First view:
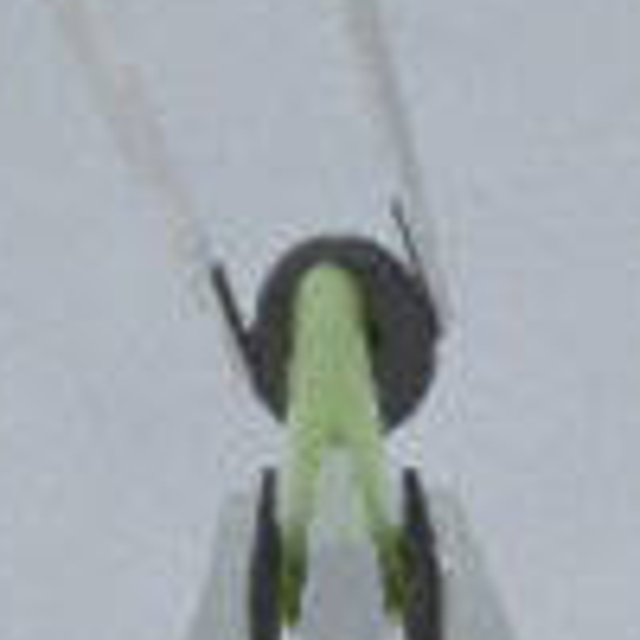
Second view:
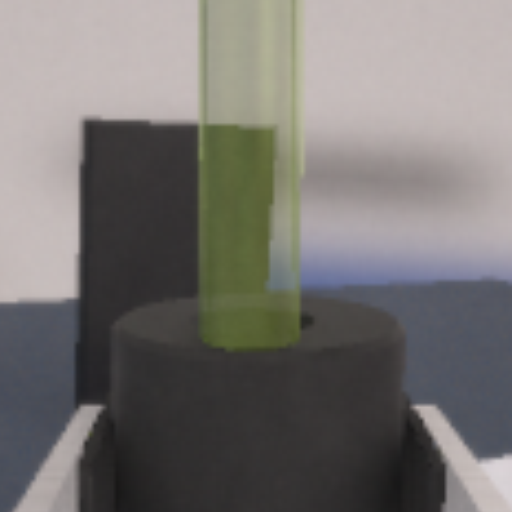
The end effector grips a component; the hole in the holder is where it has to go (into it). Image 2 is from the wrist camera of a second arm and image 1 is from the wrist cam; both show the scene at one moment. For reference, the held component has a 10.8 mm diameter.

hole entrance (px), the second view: [252, 320]
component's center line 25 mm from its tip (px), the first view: [328, 320]
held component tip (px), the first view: [326, 295]
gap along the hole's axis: 0.2 mm
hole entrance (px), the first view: [345, 350]
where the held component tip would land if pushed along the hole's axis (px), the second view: [250, 339]
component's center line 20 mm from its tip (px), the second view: [250, 153]
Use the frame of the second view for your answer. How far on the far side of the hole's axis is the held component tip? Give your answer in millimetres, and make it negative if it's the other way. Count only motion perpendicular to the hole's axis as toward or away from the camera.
-10.7
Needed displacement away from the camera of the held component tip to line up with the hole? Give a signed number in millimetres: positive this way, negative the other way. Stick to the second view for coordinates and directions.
+10.7
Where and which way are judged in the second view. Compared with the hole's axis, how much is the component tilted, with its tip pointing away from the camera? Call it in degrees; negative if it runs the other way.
+1
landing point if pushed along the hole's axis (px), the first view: [326, 295]
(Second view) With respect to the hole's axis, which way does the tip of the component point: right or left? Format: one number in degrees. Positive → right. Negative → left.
0
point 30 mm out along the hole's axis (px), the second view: [253, 62]
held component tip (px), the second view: [250, 337]
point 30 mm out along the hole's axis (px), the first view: [349, 388]
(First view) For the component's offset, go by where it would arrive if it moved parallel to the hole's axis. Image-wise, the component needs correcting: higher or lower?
Lower
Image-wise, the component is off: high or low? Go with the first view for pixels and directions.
High
